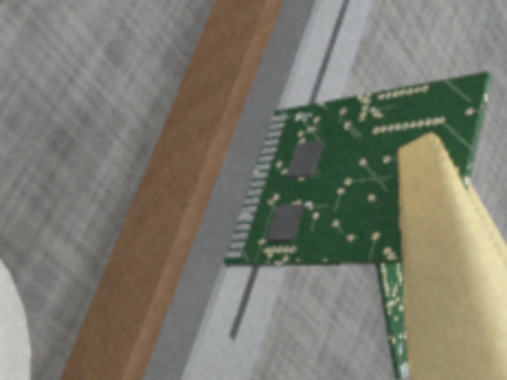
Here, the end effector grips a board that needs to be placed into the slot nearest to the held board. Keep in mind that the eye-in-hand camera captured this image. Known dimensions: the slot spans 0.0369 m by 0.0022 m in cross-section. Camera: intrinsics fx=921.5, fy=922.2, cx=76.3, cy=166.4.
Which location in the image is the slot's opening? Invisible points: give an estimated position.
(259, 258)

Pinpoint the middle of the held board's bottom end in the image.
(251, 186)

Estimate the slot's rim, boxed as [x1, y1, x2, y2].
[228, 180, 287, 341]

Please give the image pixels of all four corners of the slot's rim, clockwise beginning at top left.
(281, 180), (287, 186), (234, 341), (228, 336)

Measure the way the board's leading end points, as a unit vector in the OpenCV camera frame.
[-0.63, 0.10, 0.77]

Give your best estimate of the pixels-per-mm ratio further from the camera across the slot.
3.0

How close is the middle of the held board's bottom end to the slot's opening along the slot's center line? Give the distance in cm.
0.41 cm

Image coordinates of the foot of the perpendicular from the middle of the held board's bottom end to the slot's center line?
(274, 258)

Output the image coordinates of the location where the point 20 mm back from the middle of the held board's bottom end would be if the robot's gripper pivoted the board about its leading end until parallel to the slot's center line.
(336, 180)

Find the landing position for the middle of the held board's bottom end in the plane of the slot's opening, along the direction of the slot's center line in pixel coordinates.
(235, 187)

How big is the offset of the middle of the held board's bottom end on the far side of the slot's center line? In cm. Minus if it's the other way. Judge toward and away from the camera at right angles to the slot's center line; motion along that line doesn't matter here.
-0.67

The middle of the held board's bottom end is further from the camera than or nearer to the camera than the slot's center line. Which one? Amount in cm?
0.67 cm nearer

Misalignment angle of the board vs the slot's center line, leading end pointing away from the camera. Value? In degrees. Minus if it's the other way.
+1

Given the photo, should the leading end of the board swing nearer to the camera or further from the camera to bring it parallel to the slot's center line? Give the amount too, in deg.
1° nearer

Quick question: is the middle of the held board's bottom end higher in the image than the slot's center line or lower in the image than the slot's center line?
Higher

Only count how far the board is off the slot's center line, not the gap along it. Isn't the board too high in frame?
Yes

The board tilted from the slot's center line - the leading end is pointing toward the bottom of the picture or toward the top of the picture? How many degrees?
2° down

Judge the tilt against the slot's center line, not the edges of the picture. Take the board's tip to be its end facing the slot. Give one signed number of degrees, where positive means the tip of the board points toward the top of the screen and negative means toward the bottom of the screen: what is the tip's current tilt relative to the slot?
-2

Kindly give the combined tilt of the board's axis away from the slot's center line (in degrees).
2
